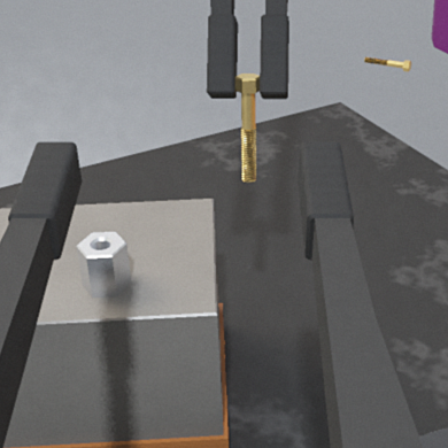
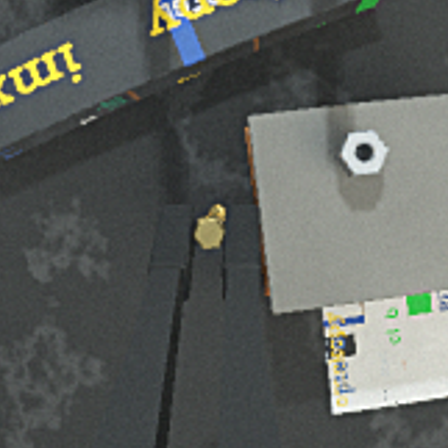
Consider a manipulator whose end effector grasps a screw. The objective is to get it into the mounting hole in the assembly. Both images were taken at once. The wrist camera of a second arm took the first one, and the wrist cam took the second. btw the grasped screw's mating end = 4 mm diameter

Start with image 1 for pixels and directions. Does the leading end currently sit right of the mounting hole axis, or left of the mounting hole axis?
right

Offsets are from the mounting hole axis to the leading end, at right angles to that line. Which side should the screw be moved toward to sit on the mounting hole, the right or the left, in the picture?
left

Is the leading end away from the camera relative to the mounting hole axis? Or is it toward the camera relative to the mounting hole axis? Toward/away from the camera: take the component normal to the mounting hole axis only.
away

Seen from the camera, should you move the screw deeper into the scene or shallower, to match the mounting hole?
Shallower

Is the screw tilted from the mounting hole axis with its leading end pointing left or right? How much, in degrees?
1 degree left

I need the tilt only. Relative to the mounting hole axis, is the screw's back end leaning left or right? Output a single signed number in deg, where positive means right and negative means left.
1

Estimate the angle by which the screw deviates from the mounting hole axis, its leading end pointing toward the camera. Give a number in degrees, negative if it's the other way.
7

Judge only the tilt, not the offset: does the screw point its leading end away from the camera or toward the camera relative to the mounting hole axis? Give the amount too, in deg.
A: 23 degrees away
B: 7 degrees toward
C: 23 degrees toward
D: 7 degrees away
B
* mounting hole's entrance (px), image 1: (101, 243)
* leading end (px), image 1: (249, 179)
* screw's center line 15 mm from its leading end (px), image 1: (248, 128)
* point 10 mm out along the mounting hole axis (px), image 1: (97, 212)
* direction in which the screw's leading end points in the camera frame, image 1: [0.01, 0.93, 0.36]
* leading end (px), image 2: (217, 212)
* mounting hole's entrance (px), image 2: (364, 152)
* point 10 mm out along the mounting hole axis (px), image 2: (370, 149)
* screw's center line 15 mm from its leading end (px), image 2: (214, 222)
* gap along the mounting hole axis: 11.4 mm
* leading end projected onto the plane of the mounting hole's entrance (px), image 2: (220, 211)
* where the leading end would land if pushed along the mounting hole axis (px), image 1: (250, 214)

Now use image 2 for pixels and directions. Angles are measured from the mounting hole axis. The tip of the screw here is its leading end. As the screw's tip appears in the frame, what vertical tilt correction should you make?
Tip tilted down
